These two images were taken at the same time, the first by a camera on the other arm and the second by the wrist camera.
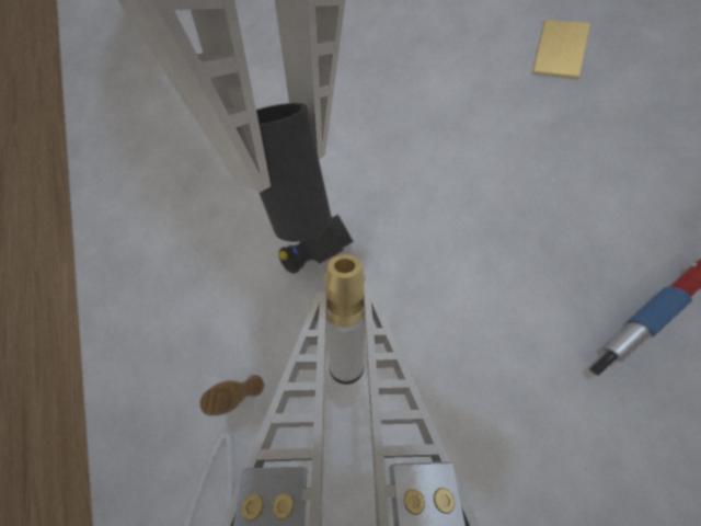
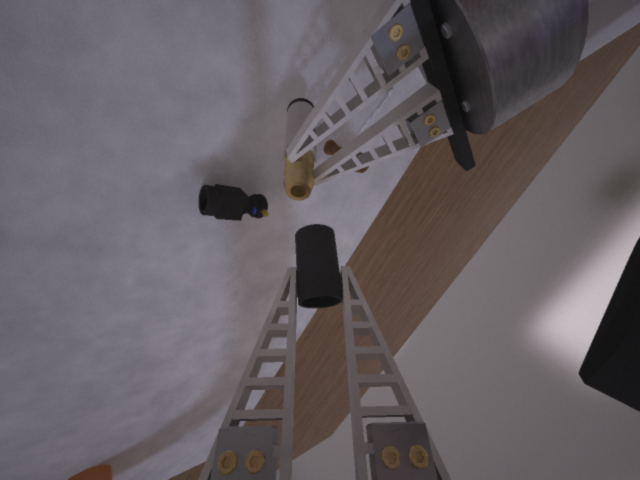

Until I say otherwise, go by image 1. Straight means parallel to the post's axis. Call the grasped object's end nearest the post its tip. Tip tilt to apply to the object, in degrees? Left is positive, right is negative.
+8°
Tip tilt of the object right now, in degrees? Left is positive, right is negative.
-8°
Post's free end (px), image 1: (344, 265)
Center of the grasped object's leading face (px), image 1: (303, 224)
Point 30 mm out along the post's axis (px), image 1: (343, 196)
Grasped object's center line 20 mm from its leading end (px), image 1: (286, 167)
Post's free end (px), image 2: (298, 191)
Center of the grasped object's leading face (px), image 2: (314, 234)
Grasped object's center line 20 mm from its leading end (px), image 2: (318, 271)
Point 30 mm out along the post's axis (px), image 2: (296, 237)
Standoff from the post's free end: 19.7 mm
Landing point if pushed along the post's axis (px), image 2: (314, 206)
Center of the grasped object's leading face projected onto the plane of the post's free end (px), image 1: (308, 266)
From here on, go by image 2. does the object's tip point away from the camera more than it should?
no
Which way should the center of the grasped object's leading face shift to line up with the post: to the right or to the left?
Left
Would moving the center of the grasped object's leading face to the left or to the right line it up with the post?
Left
